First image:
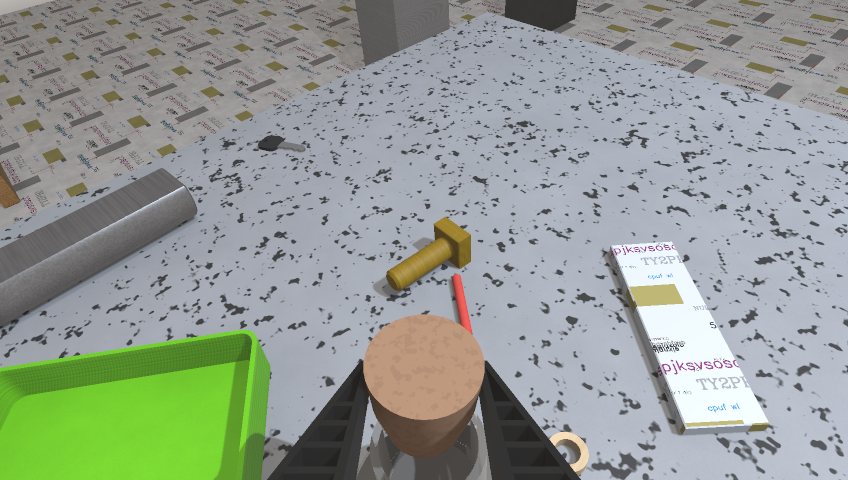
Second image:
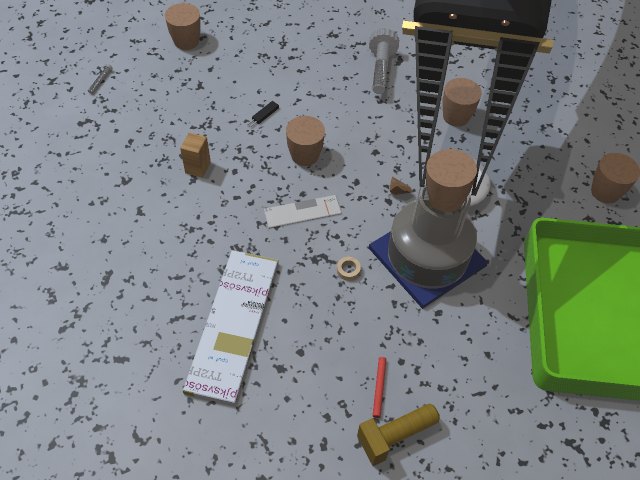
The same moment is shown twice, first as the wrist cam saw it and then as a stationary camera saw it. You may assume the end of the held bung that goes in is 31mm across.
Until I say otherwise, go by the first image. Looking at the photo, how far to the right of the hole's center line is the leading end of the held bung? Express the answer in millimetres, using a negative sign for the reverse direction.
-0.3
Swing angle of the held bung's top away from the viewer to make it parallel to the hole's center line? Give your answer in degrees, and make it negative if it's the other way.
1
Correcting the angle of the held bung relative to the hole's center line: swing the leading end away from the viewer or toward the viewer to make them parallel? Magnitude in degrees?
toward, 1°
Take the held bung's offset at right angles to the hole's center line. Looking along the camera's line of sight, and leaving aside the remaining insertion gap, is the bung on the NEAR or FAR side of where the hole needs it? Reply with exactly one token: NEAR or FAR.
FAR
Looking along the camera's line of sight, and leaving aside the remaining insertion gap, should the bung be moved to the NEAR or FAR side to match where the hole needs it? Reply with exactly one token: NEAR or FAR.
NEAR
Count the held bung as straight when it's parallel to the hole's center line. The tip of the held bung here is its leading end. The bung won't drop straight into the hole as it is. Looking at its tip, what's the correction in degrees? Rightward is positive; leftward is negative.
+4°
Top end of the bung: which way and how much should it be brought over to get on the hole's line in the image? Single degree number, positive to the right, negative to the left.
-4°
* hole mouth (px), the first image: (428, 443)
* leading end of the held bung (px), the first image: (423, 420)
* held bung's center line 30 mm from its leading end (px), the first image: (423, 368)
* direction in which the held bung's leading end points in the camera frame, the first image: [0.00, 0.72, 0.70]
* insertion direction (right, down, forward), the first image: [0.07, 0.72, 0.69]
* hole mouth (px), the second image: (444, 196)
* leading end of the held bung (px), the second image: (446, 198)
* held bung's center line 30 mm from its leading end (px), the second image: (451, 170)
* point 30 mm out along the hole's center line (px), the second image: (452, 170)
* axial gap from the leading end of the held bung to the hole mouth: 5.3 mm
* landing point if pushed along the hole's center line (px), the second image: (444, 202)
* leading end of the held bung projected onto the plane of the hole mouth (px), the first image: (425, 428)
